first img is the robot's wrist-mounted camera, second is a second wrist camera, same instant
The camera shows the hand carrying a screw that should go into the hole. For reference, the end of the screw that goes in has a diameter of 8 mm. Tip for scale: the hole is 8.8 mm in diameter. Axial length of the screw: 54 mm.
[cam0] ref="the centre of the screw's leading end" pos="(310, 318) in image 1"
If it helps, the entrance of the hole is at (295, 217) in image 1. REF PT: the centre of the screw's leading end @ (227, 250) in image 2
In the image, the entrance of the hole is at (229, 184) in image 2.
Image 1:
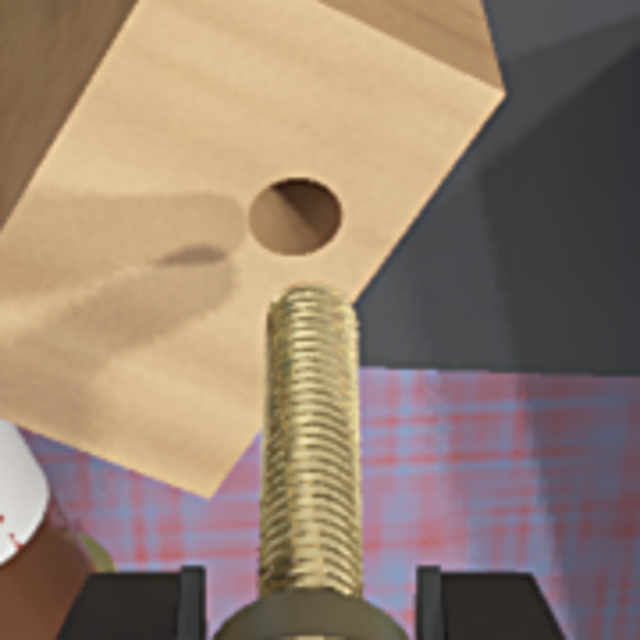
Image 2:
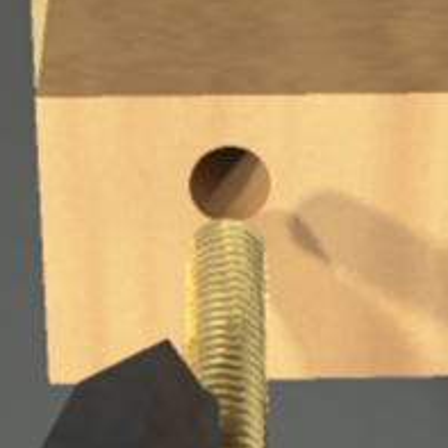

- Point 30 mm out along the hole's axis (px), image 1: (322, 426)
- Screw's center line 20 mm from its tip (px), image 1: (310, 448)
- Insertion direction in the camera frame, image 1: [-0.08, -0.68, 0.73]
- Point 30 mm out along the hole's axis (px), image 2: (244, 299)
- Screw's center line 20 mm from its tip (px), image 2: (223, 360)
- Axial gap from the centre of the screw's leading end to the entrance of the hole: 17 mm
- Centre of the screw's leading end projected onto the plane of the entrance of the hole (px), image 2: (220, 189)
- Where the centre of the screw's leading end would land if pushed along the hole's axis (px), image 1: (296, 206)

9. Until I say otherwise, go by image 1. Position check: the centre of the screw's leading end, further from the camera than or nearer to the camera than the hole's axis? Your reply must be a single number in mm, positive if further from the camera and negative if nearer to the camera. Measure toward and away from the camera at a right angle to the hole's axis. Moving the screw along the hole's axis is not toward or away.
-1

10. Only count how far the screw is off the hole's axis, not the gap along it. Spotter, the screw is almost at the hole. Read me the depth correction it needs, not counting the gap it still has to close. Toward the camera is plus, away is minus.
-1 mm

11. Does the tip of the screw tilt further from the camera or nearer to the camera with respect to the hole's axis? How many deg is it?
7° further

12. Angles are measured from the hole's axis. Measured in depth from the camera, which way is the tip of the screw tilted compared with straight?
Away from the camera

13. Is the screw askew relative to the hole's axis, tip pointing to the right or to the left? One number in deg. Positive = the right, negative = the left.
4

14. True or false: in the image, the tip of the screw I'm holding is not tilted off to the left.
True
